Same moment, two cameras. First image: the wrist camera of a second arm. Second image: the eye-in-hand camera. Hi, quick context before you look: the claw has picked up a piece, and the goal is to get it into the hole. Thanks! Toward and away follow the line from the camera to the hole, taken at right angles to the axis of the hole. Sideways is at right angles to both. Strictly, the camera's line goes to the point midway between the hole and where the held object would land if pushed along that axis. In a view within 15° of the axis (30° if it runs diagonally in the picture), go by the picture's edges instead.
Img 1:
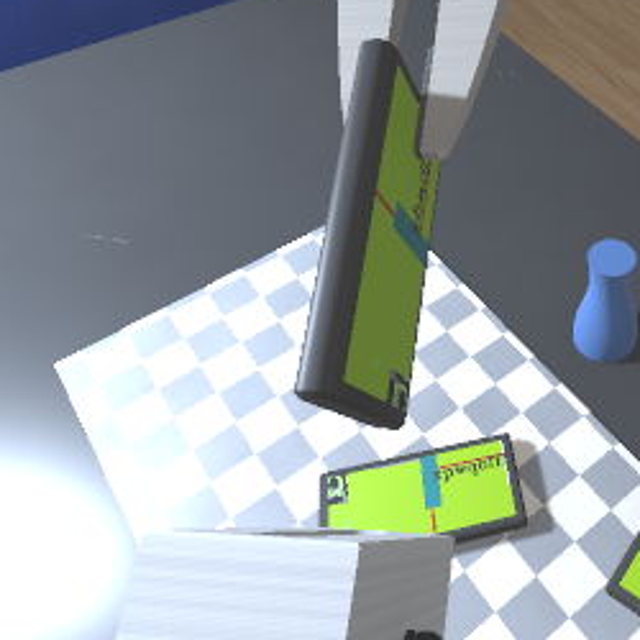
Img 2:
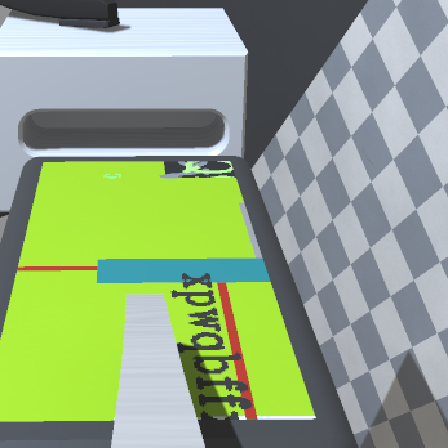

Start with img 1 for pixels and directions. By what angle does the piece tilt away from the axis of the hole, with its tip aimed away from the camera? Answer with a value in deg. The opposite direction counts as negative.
0.0
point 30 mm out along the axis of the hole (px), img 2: (124, 176)
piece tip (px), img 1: (355, 416)
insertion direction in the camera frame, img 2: [-0.02, -0.29, 0.96]
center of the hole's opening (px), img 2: (123, 133)
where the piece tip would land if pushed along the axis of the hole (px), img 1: (337, 532)
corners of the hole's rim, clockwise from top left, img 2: (21, 112), (225, 112), (224, 153), (22, 154)
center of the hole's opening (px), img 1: (331, 532)
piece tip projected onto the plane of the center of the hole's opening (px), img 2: (134, 133)
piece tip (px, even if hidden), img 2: (136, 175)
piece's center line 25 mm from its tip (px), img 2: (138, 221)
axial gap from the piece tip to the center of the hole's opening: 29.3 mm
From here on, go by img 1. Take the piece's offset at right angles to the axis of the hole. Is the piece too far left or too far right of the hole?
right
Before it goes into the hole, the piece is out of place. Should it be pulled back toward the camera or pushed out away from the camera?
Pulled back
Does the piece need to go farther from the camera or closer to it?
Closer to the camera, by 2.6 mm.
